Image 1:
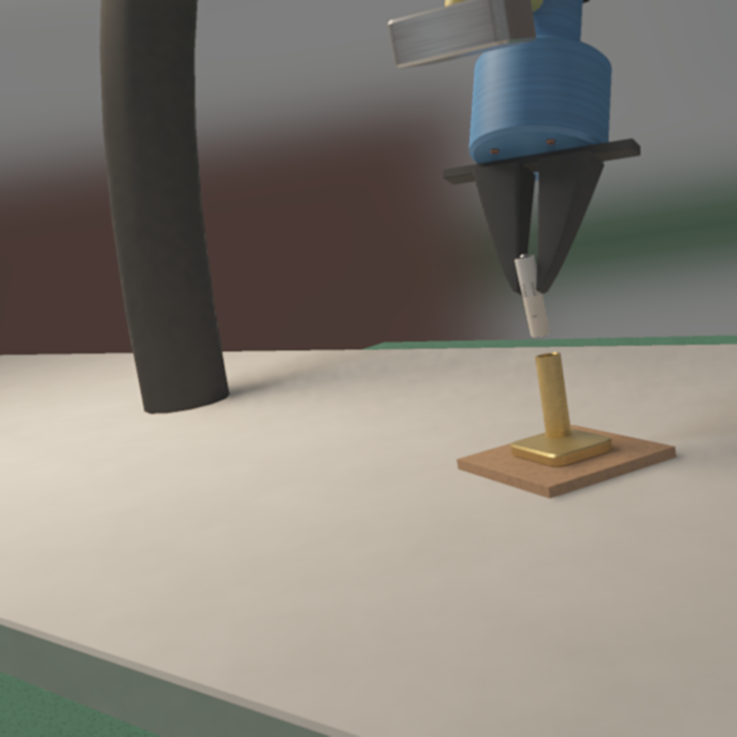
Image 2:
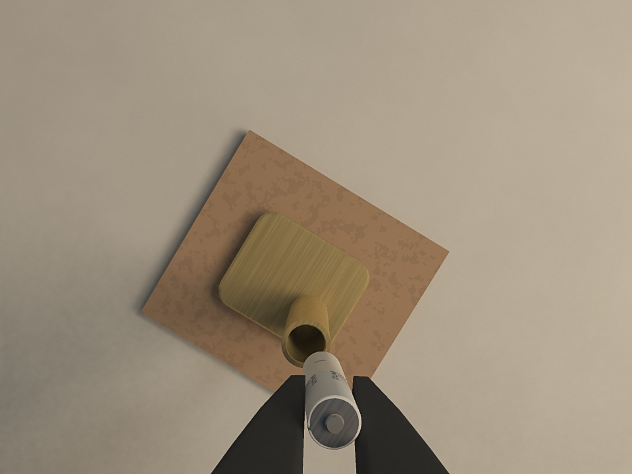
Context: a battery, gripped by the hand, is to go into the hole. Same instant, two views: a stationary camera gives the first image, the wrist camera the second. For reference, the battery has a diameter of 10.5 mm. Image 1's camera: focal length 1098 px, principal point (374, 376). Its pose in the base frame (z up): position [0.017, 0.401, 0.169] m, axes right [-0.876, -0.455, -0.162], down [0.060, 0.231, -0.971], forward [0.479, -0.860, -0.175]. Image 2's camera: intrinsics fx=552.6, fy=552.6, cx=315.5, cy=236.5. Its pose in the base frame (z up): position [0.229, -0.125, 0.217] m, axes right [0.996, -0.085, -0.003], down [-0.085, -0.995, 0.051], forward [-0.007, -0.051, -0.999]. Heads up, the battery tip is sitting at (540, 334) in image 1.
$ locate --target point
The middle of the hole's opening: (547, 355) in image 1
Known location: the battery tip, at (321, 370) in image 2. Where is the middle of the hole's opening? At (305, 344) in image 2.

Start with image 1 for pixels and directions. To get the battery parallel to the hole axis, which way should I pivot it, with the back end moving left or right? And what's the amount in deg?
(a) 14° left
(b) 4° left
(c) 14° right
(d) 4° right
d
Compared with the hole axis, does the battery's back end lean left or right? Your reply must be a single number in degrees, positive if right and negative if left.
-4
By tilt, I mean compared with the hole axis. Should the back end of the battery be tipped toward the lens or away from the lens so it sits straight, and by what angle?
Away from the lens, 2°
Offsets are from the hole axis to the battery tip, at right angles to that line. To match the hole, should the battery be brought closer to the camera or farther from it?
Closer
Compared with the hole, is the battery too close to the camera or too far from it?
Too far
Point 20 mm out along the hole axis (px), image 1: (542, 319)
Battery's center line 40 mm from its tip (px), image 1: (525, 264)
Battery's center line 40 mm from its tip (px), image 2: (332, 416)
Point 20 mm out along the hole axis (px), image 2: (304, 363)
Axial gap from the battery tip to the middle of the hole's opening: 11 mm
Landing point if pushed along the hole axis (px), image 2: (321, 359)
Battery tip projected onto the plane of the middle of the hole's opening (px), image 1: (543, 353)
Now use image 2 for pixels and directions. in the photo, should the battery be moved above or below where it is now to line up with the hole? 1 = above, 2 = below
1
